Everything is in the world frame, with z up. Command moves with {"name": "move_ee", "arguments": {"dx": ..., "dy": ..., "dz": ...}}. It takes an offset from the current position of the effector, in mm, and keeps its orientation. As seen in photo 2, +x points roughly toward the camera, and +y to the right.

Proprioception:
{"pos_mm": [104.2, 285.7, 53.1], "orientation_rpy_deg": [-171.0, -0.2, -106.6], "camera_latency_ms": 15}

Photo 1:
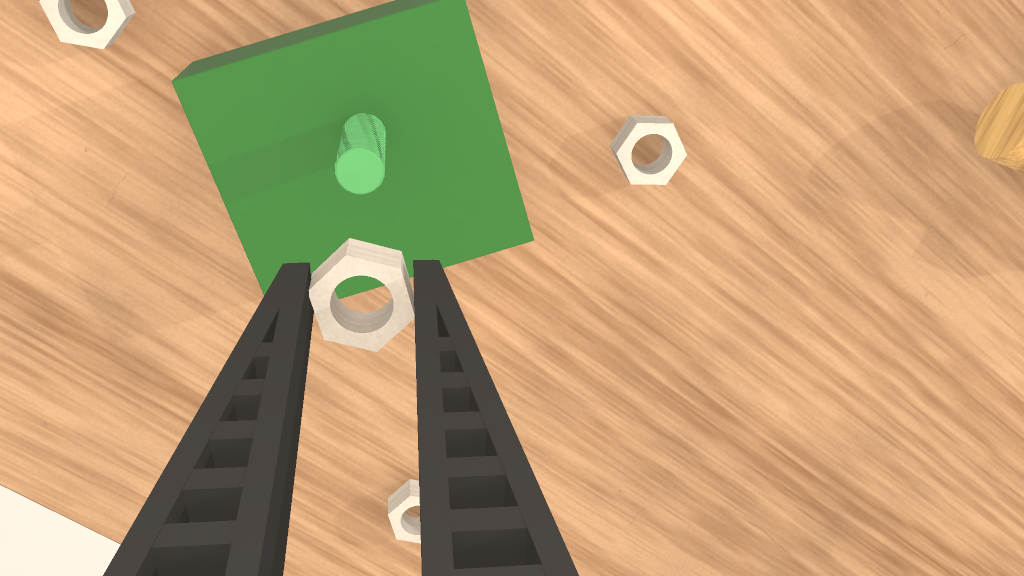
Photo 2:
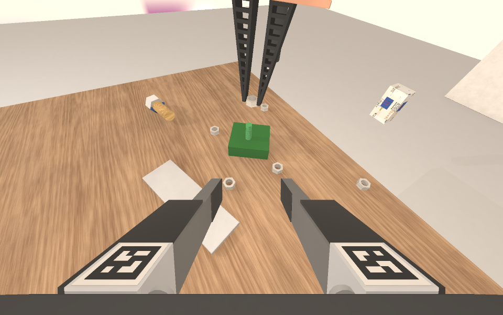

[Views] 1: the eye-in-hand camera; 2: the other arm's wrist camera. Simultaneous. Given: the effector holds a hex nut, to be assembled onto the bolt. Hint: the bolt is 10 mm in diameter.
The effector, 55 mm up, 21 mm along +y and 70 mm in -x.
{"name": "move_ee", "arguments": {"dx": -70.0, "dy": 21.0, "dz": 55.0}}
